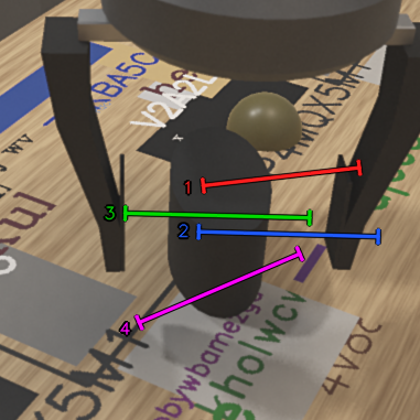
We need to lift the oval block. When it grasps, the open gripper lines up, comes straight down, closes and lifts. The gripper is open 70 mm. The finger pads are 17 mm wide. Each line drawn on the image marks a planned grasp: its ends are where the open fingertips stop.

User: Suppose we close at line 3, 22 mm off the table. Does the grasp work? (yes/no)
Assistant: yes
